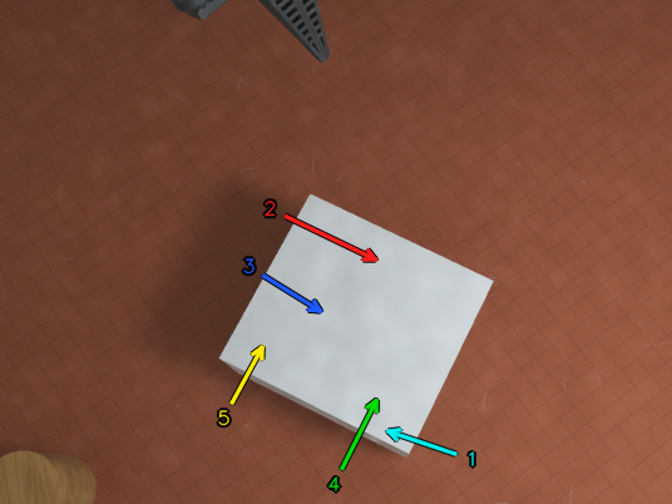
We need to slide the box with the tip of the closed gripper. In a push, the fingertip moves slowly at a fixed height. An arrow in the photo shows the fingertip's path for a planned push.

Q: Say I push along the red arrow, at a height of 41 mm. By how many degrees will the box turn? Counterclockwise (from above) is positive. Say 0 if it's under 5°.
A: -24
